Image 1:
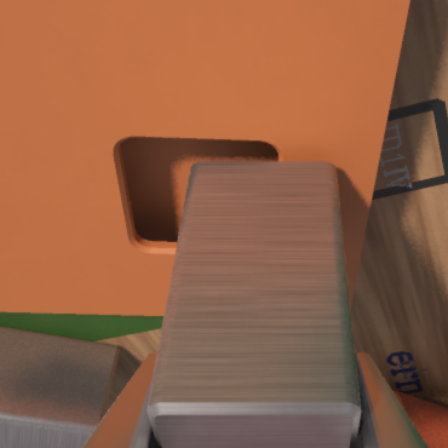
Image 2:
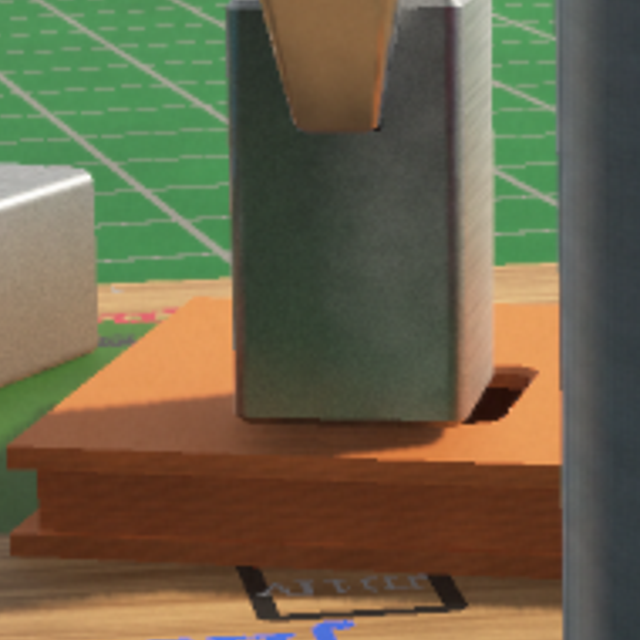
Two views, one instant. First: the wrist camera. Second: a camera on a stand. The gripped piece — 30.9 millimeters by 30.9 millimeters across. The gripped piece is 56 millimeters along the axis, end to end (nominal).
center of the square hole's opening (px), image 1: (201, 201)
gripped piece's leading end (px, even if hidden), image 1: (264, 210)
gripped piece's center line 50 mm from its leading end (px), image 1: (257, 423)
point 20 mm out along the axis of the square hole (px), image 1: (191, 269)
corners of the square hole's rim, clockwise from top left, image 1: (114, 139), (279, 145), (274, 254), (134, 250)
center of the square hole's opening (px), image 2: (392, 390)
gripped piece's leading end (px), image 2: (366, 401)
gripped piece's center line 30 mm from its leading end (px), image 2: (363, 180)
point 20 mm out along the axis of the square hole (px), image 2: (390, 248)
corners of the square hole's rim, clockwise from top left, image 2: (242, 415), (298, 360), (536, 367), (493, 423)
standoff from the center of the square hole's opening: 1.8 mm
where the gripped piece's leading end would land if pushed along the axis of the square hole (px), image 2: (367, 414)
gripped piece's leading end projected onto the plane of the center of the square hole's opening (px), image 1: (265, 205)
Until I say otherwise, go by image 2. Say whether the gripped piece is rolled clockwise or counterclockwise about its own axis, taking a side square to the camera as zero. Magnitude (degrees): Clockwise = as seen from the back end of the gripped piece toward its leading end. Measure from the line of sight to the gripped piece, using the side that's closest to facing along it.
clockwise, 10 degrees
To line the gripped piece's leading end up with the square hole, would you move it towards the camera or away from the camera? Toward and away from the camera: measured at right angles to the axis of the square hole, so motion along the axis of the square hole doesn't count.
away
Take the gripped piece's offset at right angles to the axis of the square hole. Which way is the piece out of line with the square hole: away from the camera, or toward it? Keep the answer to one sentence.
It is out of line toward the camera.
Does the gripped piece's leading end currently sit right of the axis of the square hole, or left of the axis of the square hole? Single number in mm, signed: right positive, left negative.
-3.5
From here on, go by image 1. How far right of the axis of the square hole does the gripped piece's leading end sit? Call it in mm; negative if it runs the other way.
14.5
